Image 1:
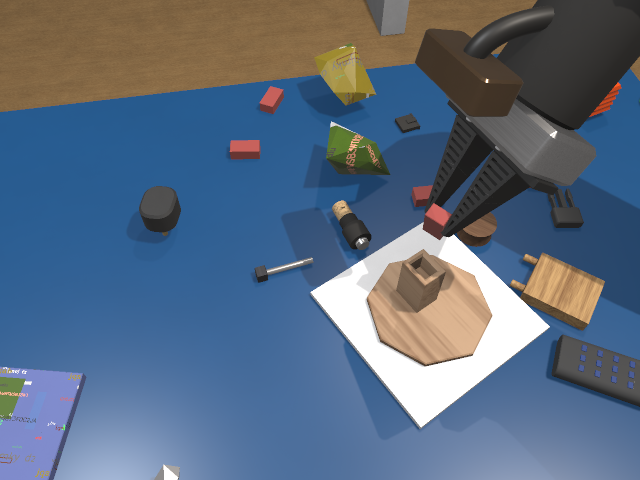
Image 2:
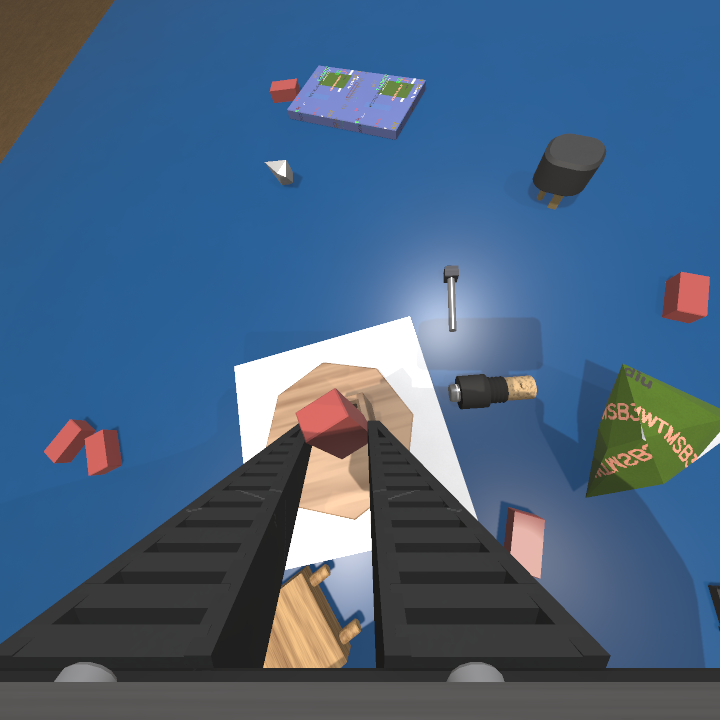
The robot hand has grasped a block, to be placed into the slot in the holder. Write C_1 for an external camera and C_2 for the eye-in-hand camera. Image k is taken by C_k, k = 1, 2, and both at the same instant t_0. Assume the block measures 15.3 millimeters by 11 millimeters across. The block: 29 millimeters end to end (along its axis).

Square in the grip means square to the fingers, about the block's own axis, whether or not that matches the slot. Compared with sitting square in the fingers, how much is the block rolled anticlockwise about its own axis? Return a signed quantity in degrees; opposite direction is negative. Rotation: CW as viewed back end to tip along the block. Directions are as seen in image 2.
+26
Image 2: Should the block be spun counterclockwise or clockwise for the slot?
Clockwise
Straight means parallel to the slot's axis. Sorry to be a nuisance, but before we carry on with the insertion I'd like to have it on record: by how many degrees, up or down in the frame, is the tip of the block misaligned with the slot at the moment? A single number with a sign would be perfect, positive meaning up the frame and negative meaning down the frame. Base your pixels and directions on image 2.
-12°
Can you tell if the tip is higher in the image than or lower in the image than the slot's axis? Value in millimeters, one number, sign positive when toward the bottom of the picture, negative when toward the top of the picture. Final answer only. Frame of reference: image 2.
+9.8
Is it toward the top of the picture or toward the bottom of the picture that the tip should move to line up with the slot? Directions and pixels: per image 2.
up
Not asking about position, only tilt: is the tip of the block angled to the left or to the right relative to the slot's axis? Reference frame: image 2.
right
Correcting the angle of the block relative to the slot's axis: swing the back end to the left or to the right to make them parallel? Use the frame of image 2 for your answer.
right
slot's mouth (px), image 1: (424, 266)
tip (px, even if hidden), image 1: (435, 229)
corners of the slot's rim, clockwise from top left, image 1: (410, 263), (423, 255), (438, 270), (425, 278)
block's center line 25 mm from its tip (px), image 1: (438, 216)
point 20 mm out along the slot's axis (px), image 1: (428, 252)
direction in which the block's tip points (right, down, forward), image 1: [0.10, 0.35, 0.93]
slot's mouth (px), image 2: (342, 419)
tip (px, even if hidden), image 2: (353, 436)
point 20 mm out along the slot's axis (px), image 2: (333, 414)
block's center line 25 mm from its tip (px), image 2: (326, 417)
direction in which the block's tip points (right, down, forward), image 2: [0.33, 0.47, 0.82]
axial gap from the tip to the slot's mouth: 29.7 mm
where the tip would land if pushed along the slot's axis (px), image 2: (363, 439)
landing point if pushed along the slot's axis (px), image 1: (428, 251)
